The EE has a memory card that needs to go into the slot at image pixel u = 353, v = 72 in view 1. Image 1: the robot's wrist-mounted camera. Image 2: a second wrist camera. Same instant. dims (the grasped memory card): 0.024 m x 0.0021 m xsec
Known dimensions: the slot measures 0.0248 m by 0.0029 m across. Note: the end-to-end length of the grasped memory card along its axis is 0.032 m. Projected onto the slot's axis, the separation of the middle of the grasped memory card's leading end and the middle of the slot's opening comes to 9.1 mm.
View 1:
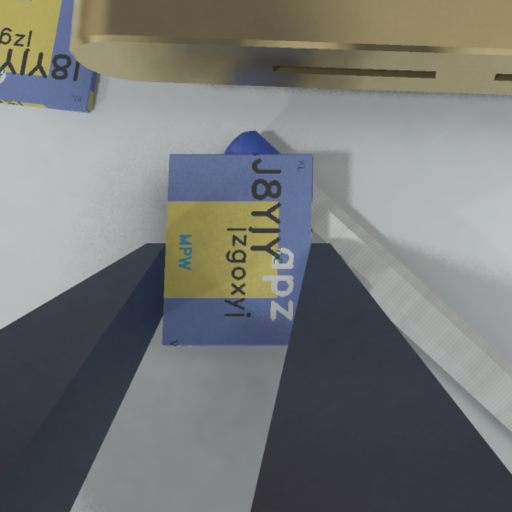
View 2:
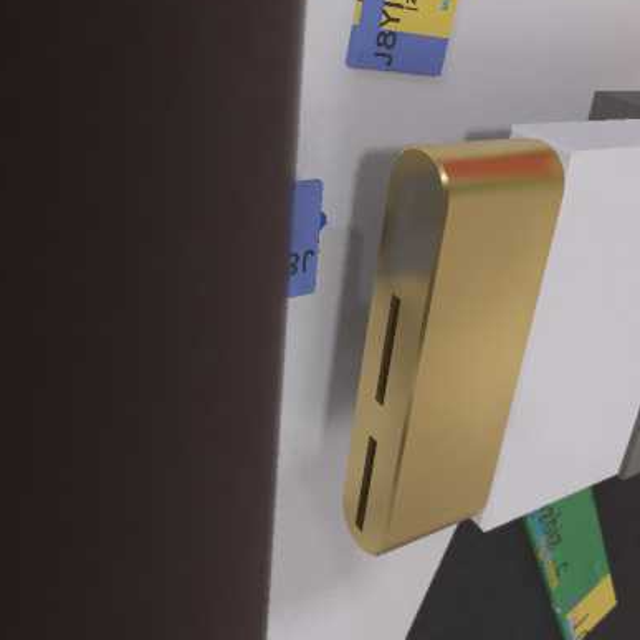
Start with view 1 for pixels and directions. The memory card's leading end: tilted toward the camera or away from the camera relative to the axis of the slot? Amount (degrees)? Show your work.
Leading end at [241, 155]
30 mm back along its center line: [237, 333]
If it were straight, that would be at [230, 333]
The difference has a component of 0.1 px toward the camera
At about 0.47 px/mm, that's 0.1 / 0.47 = 0.2 mm
Its rear end leans asin(0.2 / 30) = 0° that way
Answer: 0 deg

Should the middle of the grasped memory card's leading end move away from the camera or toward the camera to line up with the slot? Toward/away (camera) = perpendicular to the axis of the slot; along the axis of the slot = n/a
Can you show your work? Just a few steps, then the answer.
View 1: leading end at [241, 155], slot at [353, 72]
View 2: leading end at [316, 237], slot at [387, 351]
Let g be the gap along the axis, d the offset away from view 1's camera, and s the offset to the right in view 1
s ≈ -17.0 mm
In view 1 it looks 14.7 mm out along the axis: 0.93 g + 0.36 d + 0.03 s = 14.7
In view 2 it looks -25.1 mm across the axis (down is positive): -0.7 d + 0.71 s = -25.1
Solving: g = 9.1 mm, d = 18.6 mm
Answer: Toward

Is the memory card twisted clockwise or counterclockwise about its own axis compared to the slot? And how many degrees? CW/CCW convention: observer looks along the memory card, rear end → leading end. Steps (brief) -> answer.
Across its leading end, its midline runs from [170, 155] to [312, 155]
Matched to the slot, that would run from [170, 155] to [312, 155]
So it's rolled about 0°
Answer: 0 deg

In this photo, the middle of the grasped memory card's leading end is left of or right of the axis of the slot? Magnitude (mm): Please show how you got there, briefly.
Leading end at [241, 155], slot at [353, 72]
Gap along the axis ≈ 9.1 mm
Pushed straight in, it lands at [245, 103]
Its miss has a component of 106.6 px left
Scale that way ≈ 6.26 px/mm
Offset = 106.6 / 6.26 = 17.0 mm
Answer: Left, 17.0 mm

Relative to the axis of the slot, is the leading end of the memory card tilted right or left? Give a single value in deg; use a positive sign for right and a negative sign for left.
-2
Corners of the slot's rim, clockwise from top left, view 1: [270, 65], [436, 71], [435, 78], [273, 72]
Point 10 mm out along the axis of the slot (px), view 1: [351, 136]
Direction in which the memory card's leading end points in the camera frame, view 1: [0.00, -0.99, 0.14]
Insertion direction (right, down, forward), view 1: [0.04, -0.99, 0.14]
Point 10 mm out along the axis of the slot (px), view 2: [345, 361]
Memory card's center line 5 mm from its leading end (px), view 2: [294, 240]
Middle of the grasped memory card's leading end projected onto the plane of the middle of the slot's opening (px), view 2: [355, 232]

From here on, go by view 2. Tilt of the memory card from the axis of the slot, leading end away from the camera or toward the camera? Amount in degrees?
Toward, 1 deg

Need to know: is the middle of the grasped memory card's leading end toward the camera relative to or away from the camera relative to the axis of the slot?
Away

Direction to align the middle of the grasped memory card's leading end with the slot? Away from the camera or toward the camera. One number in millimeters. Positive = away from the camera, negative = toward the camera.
-3.6
